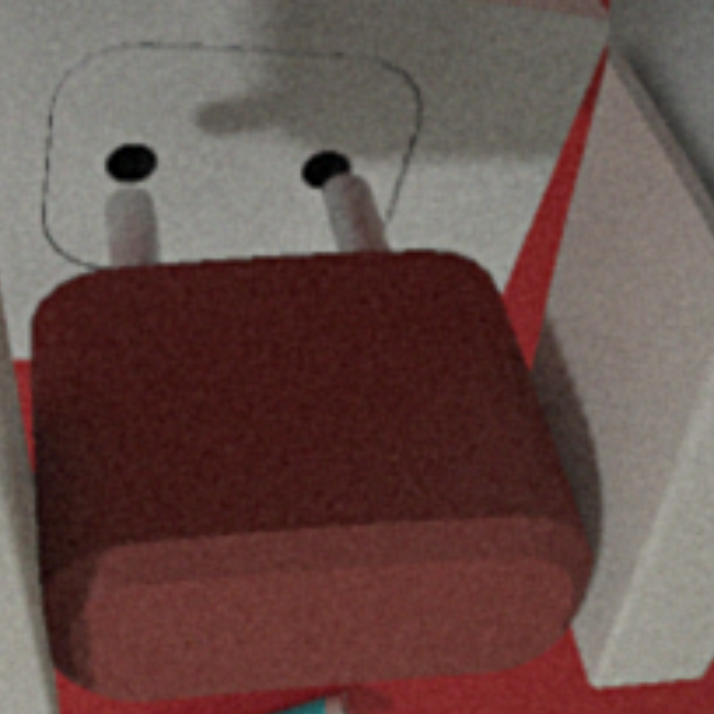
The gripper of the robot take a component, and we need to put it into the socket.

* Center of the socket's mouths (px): (230, 165)
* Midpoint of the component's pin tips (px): (238, 195)
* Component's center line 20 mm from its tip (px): (267, 337)
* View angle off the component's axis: 36°
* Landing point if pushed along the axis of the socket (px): (218, 120)

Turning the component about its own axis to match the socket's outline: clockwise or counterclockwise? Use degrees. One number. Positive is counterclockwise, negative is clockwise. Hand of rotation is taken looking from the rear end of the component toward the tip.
-9

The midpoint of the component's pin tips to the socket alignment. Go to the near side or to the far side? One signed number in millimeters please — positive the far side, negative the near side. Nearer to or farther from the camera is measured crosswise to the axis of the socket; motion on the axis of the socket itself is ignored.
5.8

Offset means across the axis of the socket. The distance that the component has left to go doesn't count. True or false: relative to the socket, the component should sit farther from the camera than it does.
True

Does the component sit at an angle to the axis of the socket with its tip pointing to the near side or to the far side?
Far side
